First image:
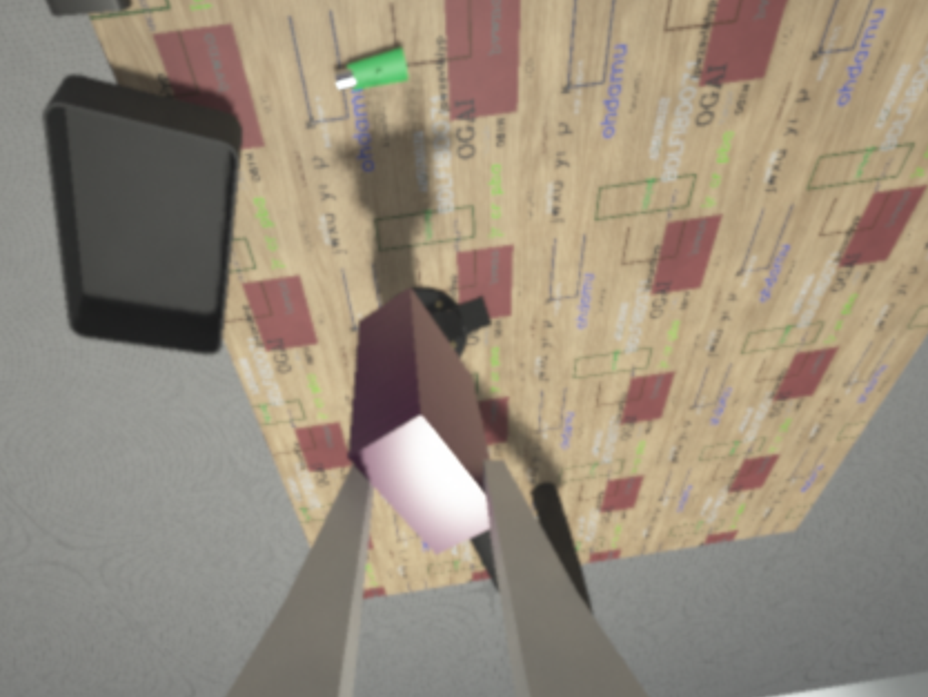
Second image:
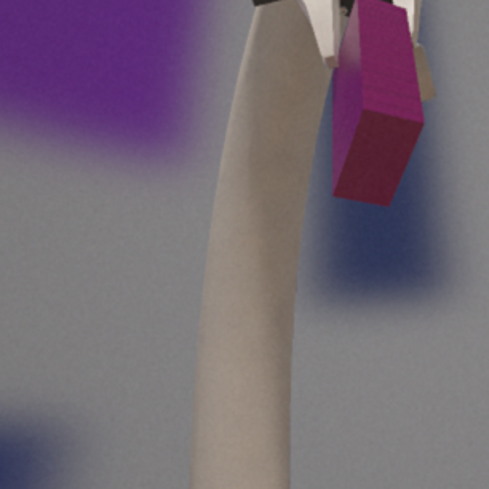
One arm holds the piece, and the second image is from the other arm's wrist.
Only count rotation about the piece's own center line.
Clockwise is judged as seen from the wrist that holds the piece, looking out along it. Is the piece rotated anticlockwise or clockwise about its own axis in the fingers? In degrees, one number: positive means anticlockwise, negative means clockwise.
32
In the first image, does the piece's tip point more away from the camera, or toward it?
away
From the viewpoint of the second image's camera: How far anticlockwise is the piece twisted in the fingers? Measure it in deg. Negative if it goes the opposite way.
-32
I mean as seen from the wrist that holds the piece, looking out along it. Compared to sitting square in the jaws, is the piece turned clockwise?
no
